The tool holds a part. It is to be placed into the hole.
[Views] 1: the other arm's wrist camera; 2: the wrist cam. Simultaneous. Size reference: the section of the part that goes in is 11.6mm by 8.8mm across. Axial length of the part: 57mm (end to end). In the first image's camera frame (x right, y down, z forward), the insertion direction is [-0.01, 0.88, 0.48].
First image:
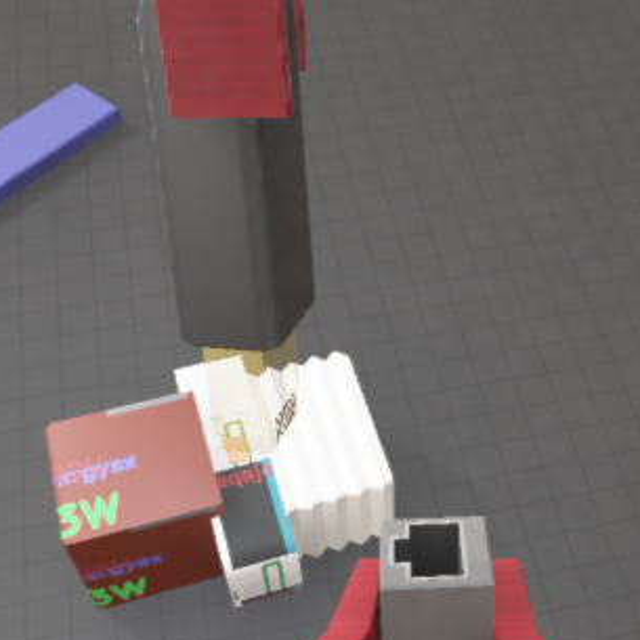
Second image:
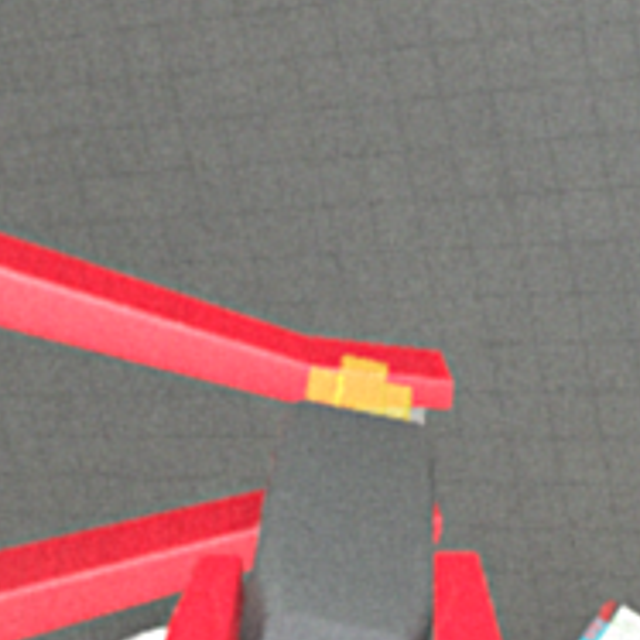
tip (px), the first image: (262, 429)
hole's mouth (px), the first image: (435, 549)
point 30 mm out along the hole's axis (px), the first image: (431, 354)
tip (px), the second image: (355, 402)
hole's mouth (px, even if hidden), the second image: (365, 491)
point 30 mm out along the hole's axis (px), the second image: (358, 609)
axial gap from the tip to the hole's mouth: 20.1 mm
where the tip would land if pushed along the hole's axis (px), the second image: (360, 337)
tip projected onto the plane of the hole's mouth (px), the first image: (276, 556)

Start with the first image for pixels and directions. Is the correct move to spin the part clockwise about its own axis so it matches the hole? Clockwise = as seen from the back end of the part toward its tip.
no

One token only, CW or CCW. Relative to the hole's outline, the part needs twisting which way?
CCW

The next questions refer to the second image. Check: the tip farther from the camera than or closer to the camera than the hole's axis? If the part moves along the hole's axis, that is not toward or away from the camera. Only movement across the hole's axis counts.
closer

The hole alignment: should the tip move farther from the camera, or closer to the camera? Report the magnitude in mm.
21.6 mm farther
